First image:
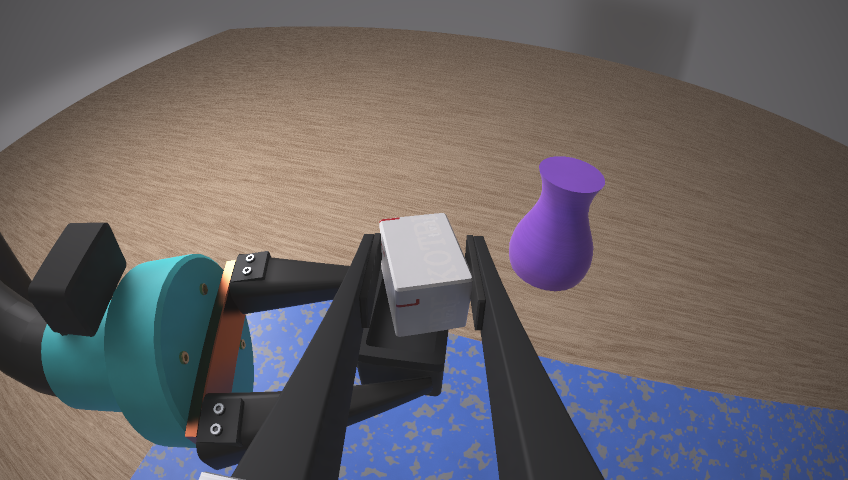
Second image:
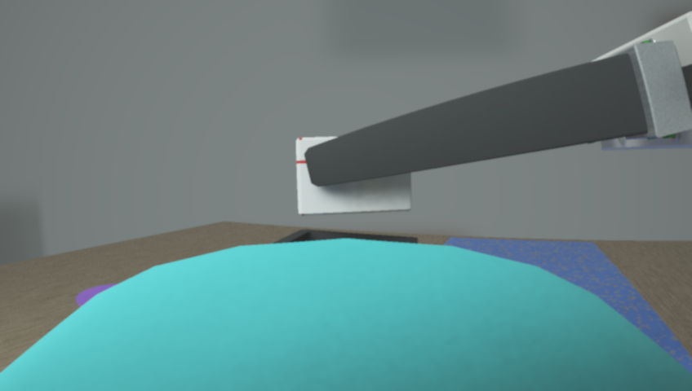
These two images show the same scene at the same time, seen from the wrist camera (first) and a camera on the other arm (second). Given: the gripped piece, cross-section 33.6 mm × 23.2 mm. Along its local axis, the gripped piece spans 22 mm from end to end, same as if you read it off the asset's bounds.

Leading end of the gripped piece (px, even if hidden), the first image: (421, 295)
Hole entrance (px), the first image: (406, 310)
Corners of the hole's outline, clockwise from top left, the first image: (383, 272), (443, 278), (433, 354), (364, 345)
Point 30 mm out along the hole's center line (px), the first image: (405, 252)
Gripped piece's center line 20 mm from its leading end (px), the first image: (423, 252)
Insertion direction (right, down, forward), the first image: [-0.01, 0.73, 0.69]
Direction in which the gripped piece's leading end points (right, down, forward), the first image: [-0.04, 0.77, 0.64]
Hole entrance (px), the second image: (347, 242)
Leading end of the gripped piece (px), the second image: (352, 209)
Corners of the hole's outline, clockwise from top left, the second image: (281, 245), (308, 231), (406, 238), (398, 256)
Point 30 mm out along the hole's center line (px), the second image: (350, 145)
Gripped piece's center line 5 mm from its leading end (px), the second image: (351, 194)
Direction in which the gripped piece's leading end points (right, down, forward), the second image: [0.03, 1.00, 0.07]
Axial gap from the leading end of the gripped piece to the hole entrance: 9.6 mm
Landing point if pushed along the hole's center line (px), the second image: (351, 239)
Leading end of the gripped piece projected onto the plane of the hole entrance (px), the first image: (420, 311)

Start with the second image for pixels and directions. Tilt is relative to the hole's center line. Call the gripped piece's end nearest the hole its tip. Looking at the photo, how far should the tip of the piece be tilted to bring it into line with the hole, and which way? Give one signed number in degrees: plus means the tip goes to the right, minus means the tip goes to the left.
-3.4°

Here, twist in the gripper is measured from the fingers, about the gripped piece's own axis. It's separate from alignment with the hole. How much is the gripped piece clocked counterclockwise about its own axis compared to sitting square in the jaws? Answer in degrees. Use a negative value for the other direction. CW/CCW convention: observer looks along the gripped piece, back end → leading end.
13.1

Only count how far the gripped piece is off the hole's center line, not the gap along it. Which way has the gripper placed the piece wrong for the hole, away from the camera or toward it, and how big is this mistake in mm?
Away from the camera, 5.0 mm.

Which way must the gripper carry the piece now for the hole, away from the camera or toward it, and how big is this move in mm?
Toward the camera, 5.0 mm.

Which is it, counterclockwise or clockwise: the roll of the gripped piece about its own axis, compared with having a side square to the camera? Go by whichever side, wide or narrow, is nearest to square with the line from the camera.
Counterclockwise

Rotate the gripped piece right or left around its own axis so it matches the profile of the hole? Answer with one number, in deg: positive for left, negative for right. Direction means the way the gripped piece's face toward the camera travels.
19.7

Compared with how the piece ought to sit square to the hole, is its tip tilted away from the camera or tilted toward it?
Toward it

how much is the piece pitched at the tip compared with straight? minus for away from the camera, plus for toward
+1.6°

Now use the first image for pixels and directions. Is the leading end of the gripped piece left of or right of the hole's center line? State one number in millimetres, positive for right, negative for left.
5.1

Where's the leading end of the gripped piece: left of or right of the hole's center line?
Right

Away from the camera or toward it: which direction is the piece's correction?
Away from the camera.

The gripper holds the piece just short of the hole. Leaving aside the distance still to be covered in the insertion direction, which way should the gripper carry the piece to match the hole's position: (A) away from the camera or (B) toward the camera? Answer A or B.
A
